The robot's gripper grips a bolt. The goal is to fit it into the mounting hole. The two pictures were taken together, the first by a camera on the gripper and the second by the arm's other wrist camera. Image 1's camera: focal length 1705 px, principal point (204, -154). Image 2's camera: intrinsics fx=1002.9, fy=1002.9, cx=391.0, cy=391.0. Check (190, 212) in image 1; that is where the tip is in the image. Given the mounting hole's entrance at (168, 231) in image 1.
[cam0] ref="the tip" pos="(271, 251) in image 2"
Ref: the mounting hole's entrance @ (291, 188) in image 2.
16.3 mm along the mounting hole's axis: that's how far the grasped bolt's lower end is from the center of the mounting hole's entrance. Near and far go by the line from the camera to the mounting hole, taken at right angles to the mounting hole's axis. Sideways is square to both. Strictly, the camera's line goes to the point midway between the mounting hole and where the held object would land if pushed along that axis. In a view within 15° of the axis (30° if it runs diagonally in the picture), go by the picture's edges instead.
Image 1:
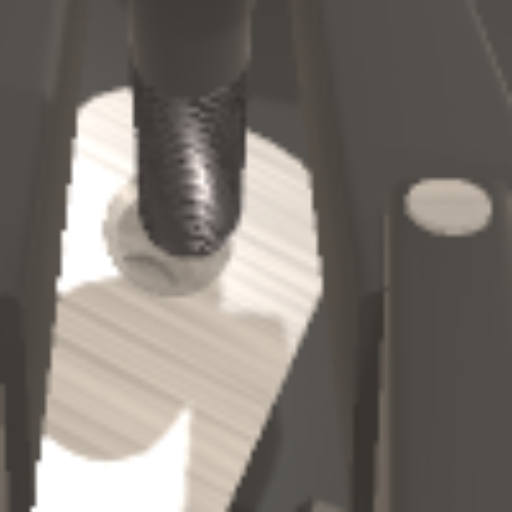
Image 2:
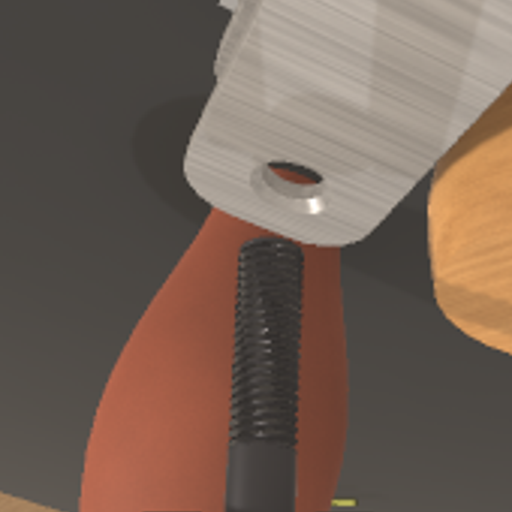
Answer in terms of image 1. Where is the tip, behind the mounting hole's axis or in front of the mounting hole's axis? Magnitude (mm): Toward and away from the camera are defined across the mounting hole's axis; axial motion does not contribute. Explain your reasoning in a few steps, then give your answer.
Image 1: tip at (190, 212), mounting hole at (168, 231)
Image 2: tip at (271, 251), mounting hole at (291, 188)
Let g be the gap along the axis, d the offset away from image 1's camera, and s the offset to the right in image 1
s ≈ 1.4 mm
In image 1 it looks 3.0 mm out along the axis: 0.37 g + 0.93 d - 0.01 s = 3.0
In image 2 it looks 11.7 mm out along the axis: 0.83 g + 0.54 d - 0.1 s = 11.7
Solving: g = 16.4 mm, d = -3.3 mm
So: 3.3 mm in front

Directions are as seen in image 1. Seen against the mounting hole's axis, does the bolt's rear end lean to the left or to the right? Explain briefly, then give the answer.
Tip at (190, 212)
30 mm back along its center line: (189, 84)
If it were straight, that would be at (241, 106)
The difference has a component of 55.7 px to the left
At about 10.02 px/mm, that's 55.7 / 10.02 = 5.6 mm
Its rear end leans asin(5.6 / 30) = 11° that way, so its tip points to the right
So: left
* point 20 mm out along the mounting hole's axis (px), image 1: (196, 171)
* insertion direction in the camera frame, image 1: [-0.18, 0.53, 0.83]
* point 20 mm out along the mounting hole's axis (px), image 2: (268, 278)
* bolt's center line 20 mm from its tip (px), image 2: (266, 353)
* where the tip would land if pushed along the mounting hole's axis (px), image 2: (290, 177)
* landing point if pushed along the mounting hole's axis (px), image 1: (168, 259)

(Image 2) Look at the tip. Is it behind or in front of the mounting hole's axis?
in front

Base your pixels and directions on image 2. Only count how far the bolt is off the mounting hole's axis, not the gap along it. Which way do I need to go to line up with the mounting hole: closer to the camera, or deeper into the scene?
Deeper into the scene.

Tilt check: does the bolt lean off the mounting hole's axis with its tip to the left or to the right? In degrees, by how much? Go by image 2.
11° left

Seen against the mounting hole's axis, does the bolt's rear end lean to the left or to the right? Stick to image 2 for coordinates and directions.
right
